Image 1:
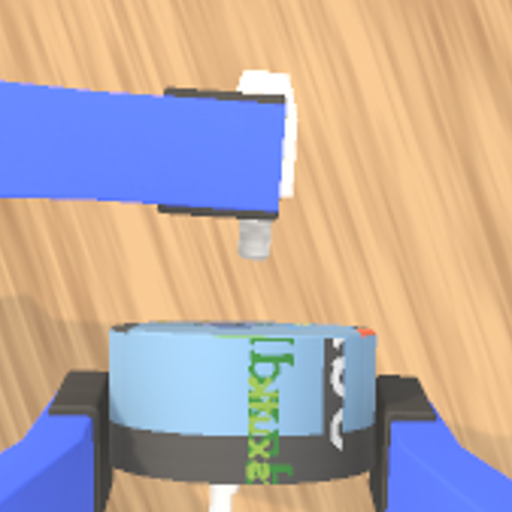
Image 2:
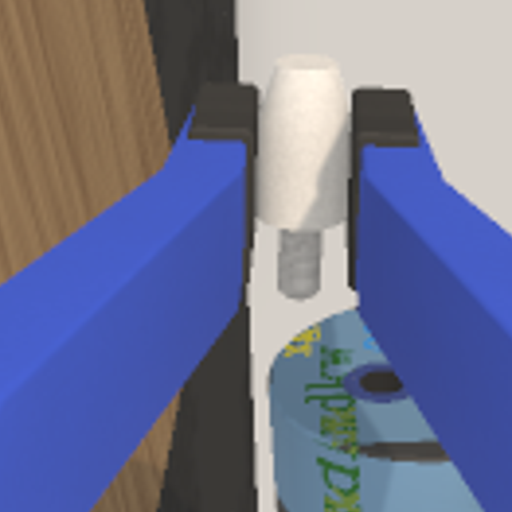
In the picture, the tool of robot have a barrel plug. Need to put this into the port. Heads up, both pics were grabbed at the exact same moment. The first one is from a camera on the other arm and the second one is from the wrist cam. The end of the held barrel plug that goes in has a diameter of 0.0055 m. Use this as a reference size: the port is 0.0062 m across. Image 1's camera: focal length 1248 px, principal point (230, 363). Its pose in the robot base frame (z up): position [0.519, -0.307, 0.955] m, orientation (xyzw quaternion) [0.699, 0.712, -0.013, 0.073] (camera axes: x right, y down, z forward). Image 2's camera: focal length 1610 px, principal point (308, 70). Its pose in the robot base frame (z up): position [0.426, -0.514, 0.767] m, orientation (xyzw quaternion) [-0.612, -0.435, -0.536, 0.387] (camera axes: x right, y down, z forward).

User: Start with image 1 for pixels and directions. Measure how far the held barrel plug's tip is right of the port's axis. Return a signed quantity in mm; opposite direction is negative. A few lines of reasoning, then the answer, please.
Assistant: Tip at (253, 259), port at (226, 325)
Gap along the axis ≈ 10.9 mm
Pushed straight in, it lands at (252, 322)
Its miss has a component of 25.4 px right
Scale that way ≈ 5.92 px/mm
Offset = 25.4 / 5.92 = 4.3 mm
Answer: +4.3
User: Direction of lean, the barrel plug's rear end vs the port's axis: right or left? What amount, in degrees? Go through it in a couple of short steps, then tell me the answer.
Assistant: Tip at (253, 259)
30 mm back along its center line: (265, 80)
If it were straight, that would be at (256, 81)
The difference has a component of 9.5 px right
At about 5.9 px/mm, that's 9.5 / 5.9 = 1.6 mm
Its rear end leans asin(1.6 / 30) = 3° that way, so its tip points left
Answer: 3° right
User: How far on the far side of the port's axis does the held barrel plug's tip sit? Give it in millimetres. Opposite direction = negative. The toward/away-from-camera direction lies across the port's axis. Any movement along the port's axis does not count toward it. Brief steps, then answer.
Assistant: Image 1: tip at (253, 259), port at (226, 325)
Image 2: tip at (298, 293), port at (383, 381)
Let g be the gap along the axis, d the offset away from image 1's camera, and s the offset to the right in image 1
s ≈ 4.3 mm
In image 1 it looks 11.4 mm out along the axis: 1.0 g + 0.05 d = 11.4
In image 2 it looks -10.4 mm across the axis (right is positive): -1.0 d - 0.02 s = -10.4
Solving: g = 10.9 mm, d = 10.3 mm
Answer: +10.3
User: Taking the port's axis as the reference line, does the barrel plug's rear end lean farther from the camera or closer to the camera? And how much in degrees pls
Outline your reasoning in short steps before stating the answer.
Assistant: If it were straight, the barrel plug would be seen about 90° from end-on
It's seen about 85° from end-on
Its rear end leans 90 - 85 = 5° closer to the camera, so its tip points farther from the camera
Answer: 5° closer
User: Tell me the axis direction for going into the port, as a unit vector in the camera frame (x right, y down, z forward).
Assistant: [-0.01, 1.00, 0.08]
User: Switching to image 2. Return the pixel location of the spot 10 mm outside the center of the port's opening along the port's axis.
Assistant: (380, 312)
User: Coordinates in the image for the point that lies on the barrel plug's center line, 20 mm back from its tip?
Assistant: (303, 147)
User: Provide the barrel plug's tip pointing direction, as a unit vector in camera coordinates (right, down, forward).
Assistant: [-0.03, 0.96, 0.27]
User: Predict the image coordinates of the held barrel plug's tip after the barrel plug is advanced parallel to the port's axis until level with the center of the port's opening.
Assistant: (303, 369)
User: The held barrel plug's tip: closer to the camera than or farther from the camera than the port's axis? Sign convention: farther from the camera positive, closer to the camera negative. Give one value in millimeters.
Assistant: +4.4
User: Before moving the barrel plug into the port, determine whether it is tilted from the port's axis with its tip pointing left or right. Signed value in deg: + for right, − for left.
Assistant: -5
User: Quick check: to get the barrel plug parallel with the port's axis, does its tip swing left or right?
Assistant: right
